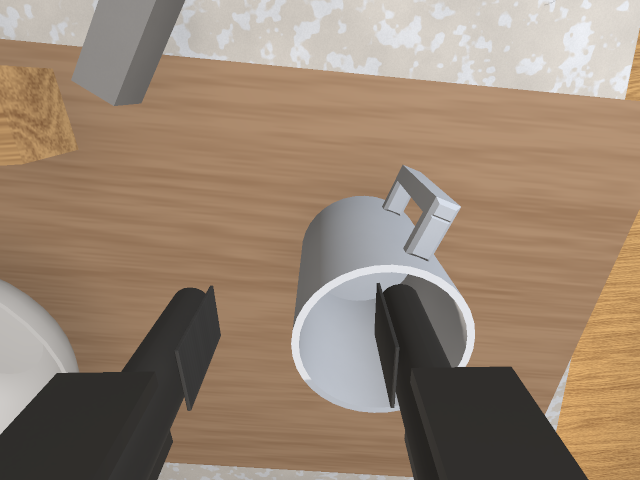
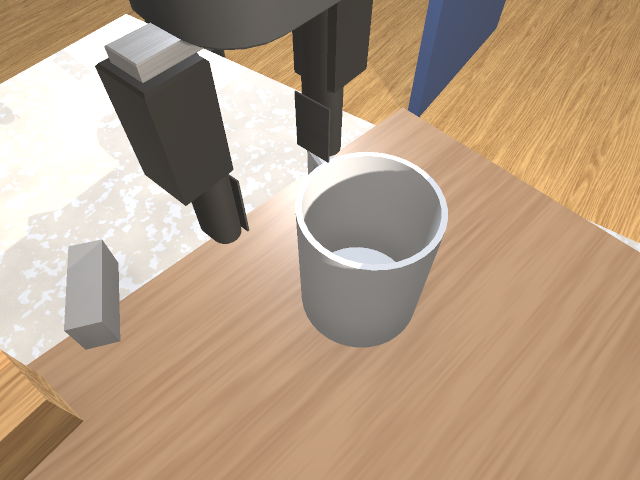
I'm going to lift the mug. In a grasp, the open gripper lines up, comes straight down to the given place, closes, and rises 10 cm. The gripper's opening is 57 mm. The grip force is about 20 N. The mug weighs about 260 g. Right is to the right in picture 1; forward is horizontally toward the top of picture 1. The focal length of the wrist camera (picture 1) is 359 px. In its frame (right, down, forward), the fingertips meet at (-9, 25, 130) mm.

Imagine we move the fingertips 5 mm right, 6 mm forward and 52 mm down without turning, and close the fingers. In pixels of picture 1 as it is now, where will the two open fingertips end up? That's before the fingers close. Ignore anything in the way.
(254, 239) and (371, 237)

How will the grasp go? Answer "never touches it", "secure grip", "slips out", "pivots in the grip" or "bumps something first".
bumps something first
